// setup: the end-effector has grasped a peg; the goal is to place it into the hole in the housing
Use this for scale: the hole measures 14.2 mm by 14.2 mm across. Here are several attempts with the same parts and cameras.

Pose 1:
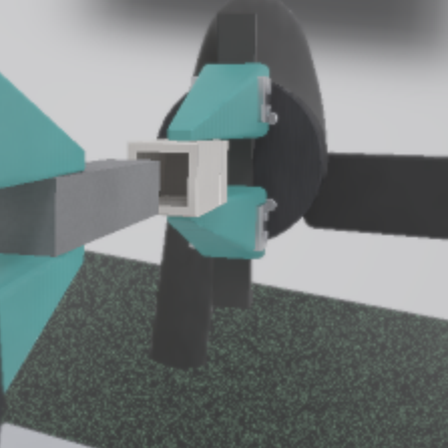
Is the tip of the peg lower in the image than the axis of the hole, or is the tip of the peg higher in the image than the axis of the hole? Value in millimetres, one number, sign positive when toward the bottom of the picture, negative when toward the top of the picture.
0
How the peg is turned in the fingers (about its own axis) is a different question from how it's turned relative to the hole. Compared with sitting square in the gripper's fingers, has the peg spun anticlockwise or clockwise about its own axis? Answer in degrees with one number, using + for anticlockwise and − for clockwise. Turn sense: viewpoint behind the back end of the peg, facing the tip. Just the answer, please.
0
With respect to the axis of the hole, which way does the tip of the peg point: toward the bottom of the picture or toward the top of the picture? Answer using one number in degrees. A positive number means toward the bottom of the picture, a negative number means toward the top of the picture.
0
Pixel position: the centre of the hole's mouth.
(161, 179)
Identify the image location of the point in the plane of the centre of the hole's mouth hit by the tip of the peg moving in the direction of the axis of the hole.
(161, 179)

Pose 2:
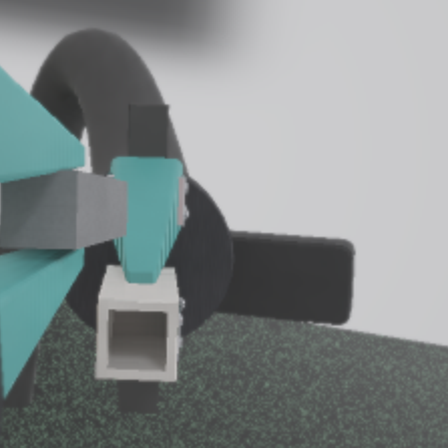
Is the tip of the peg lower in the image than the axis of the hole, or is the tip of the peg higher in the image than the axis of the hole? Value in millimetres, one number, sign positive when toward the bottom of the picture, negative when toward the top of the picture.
-32
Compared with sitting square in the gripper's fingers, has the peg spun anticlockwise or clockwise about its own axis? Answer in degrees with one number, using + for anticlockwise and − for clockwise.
0
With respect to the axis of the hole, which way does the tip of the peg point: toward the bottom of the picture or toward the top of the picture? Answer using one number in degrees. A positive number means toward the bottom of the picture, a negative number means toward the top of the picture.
6
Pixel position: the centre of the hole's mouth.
(137, 340)
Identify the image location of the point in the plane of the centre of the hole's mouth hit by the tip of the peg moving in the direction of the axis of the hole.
(101, 207)

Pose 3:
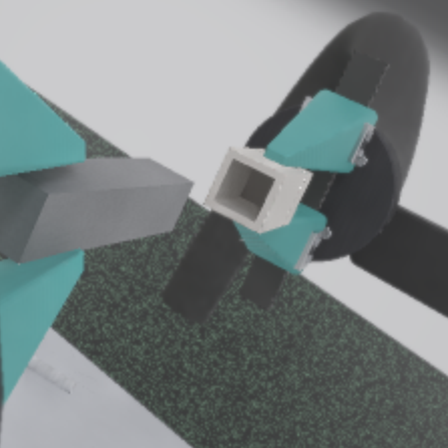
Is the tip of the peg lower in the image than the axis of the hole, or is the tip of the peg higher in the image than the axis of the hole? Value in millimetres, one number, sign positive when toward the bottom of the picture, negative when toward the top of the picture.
-1
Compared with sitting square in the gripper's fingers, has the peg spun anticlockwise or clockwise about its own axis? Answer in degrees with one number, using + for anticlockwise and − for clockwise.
-25
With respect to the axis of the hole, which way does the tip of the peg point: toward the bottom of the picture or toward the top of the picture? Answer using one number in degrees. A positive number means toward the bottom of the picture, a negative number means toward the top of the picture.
0
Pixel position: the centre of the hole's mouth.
(244, 190)
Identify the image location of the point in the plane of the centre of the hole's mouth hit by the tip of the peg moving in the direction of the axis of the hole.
(230, 187)
